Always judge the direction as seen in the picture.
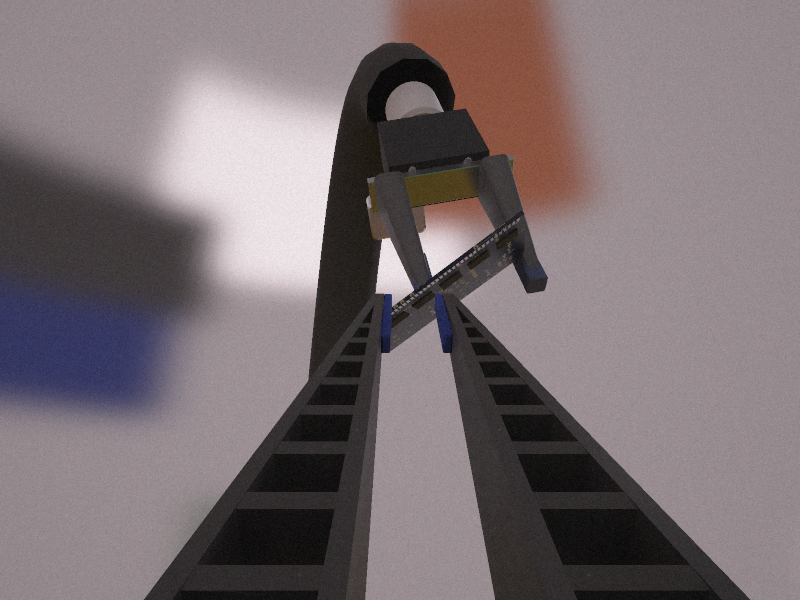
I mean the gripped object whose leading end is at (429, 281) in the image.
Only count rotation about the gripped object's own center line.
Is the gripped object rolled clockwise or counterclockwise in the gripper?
counterclockwise

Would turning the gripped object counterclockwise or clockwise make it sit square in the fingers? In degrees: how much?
clockwise, 24°

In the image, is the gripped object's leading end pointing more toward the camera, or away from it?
toward
